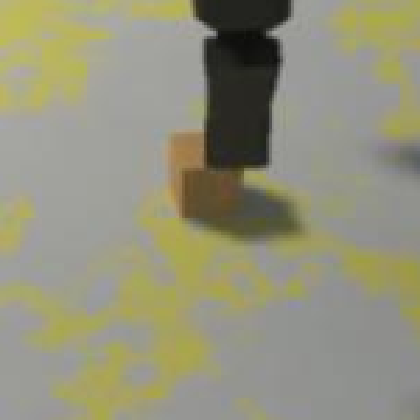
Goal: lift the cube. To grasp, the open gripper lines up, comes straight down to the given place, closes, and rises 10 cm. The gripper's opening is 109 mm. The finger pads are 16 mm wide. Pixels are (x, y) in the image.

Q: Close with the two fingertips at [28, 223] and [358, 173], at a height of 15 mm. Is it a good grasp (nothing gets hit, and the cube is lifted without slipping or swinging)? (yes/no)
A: no
